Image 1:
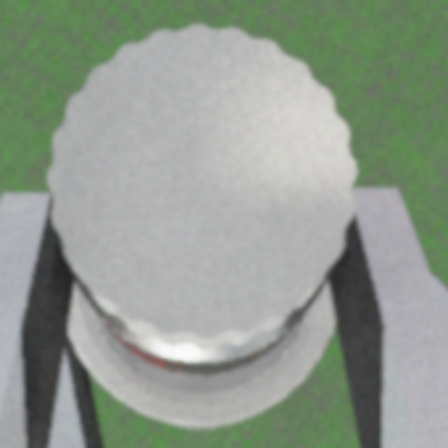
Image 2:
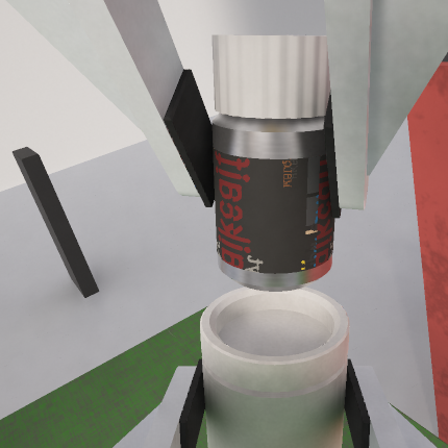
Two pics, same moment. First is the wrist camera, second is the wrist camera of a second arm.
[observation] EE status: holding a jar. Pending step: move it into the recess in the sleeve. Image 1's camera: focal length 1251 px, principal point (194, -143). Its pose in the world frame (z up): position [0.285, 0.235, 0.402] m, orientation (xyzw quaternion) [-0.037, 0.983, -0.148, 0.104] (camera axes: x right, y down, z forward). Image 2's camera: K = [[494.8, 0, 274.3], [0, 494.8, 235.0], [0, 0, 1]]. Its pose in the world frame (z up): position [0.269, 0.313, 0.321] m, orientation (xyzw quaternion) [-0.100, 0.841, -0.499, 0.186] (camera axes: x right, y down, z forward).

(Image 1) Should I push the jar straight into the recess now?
Yes. It's lined up and straight, so guide it straight in.

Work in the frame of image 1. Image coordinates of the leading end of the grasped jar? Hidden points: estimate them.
(199, 256)

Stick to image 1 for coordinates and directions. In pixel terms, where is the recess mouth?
(199, 269)

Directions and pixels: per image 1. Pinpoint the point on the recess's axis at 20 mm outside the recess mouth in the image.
(199, 243)

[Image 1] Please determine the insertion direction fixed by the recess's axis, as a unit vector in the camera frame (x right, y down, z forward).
[0.01, 0.42, 0.91]

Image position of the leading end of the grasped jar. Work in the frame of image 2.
(274, 269)

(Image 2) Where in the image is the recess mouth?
(274, 317)

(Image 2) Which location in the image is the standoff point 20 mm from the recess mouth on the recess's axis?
(274, 227)

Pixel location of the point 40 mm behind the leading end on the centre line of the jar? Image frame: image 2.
(276, 55)

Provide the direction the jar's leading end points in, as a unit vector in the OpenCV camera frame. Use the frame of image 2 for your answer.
[-0.01, 0.93, 0.38]

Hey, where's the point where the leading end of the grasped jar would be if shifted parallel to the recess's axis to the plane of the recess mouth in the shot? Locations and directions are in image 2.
(274, 317)

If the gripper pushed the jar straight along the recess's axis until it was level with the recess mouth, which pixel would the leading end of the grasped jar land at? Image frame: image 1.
(199, 270)
